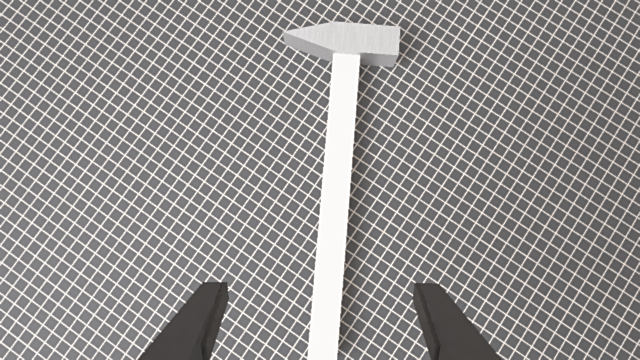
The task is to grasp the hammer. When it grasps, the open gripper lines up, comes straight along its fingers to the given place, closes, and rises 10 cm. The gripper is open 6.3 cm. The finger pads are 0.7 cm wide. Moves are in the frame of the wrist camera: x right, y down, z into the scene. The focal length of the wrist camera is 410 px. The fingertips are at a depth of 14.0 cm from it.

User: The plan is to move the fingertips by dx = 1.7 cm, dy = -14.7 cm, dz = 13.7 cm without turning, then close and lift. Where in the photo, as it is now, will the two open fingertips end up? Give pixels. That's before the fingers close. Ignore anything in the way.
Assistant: (299, 17) and (392, 17)

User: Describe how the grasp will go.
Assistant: The fingers miss it, and close on air.

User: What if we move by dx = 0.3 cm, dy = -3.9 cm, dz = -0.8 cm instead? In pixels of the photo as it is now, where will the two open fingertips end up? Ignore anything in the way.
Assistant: (231, 174) and (427, 175)

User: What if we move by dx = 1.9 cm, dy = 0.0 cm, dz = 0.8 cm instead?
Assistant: (285, 283) and (459, 284)

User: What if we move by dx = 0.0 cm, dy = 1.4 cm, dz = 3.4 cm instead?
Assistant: (246, 301) and (394, 301)

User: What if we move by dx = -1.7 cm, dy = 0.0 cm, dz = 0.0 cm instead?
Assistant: (180, 290) and (364, 290)
